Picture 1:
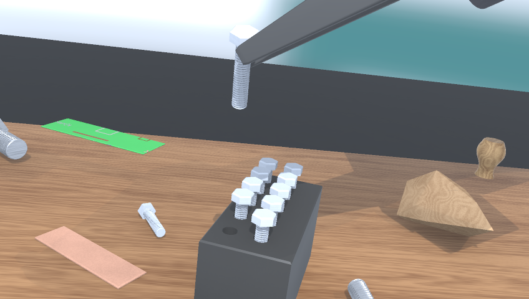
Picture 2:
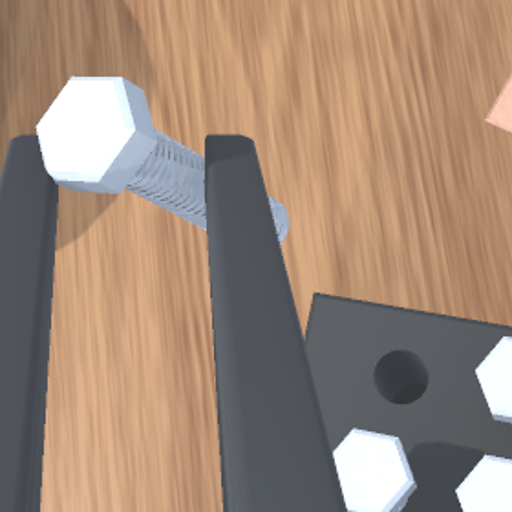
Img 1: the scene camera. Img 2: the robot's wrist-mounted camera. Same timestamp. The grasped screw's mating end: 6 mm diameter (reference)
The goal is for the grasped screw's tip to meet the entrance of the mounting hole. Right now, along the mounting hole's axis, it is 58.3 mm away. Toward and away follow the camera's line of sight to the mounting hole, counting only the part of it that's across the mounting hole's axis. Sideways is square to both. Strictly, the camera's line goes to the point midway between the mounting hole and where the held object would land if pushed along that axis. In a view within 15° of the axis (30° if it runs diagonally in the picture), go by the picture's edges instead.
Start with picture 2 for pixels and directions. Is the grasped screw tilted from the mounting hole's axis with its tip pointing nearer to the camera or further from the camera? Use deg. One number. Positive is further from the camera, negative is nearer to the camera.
-9

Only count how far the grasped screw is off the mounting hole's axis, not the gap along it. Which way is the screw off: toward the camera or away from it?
Away from the camera, 4 mm.

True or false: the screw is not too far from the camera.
False

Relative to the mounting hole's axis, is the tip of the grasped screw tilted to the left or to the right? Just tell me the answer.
right

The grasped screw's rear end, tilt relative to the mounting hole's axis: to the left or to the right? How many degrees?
left, 17°
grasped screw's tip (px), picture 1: (239, 105)
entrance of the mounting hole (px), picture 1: (230, 230)
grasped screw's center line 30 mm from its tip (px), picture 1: (244, 33)
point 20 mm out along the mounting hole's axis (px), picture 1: (234, 189)
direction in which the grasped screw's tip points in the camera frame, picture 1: [-0.10, 0.78, 0.62]
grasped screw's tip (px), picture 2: (264, 226)
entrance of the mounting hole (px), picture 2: (401, 376)
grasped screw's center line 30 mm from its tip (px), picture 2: (88, 130)
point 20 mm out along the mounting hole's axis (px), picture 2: (381, 336)
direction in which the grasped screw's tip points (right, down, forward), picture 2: [0.56, 0.38, 0.74]
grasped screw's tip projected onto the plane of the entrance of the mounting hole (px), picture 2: (347, 367)
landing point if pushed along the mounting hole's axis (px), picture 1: (225, 238)
